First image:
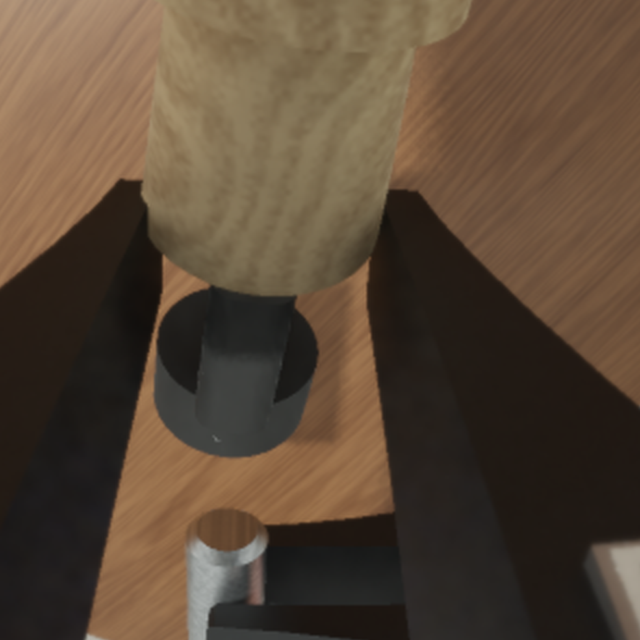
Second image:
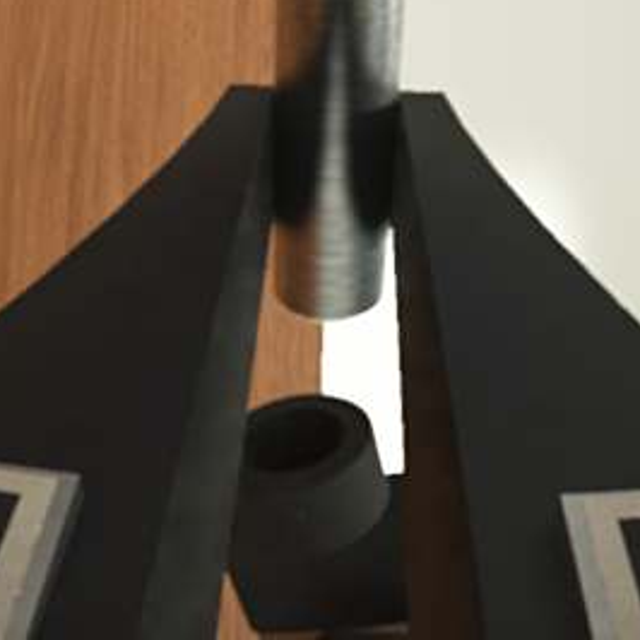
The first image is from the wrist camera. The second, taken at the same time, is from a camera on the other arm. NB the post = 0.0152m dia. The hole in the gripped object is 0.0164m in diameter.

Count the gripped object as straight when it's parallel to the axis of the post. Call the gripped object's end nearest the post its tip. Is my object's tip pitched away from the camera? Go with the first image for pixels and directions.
Yes.

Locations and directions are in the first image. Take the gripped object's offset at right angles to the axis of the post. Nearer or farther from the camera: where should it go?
nearer

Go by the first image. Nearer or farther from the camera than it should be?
farther

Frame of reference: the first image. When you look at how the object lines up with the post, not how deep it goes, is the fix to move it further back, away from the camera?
No

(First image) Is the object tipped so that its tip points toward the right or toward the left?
Its tip points toward the left.

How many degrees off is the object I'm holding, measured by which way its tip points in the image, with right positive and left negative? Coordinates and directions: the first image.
-5°
